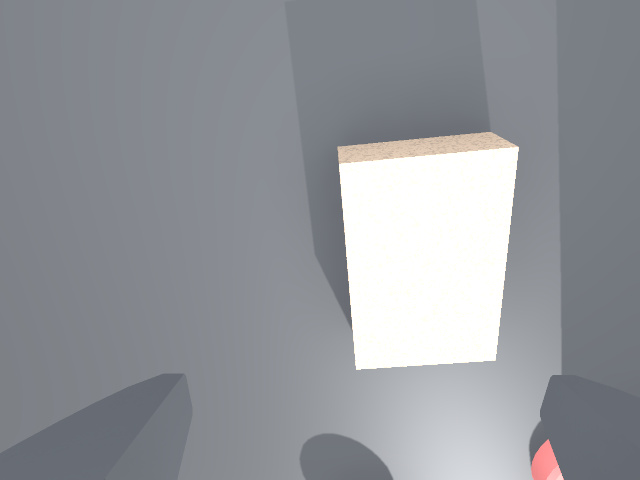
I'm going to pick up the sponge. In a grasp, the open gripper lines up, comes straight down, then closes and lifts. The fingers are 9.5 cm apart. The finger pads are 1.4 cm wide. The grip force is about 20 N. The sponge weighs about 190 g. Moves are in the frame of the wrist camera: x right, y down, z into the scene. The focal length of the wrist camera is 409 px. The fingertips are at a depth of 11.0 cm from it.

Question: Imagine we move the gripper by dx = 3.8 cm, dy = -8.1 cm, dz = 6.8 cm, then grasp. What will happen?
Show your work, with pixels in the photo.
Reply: Open fingertips: [325, 148] and [544, 146]
Their height above the table: 1.5 cm
Way in: clear.
The fingers overlap it by 1.6 cm from their tips.
Width at the pads: 7.1 cm
Once gripped, the pads press on it head-on.
Weight: about 190 g
Center of mass: [419, 257], 5.3 cm horizontally from the middle of where it's gripped
The pads can hold that.
Answer: It's held firmly, and lifts cleanly.

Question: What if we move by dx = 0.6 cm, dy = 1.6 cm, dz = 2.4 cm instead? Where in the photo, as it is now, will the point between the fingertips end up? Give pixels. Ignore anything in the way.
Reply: [376, 414]

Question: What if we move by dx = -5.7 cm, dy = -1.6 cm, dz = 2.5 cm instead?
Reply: [184, 315]

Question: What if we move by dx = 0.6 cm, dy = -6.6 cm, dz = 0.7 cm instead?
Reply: [384, 151]

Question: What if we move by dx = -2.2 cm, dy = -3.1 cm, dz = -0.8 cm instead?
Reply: [280, 279]
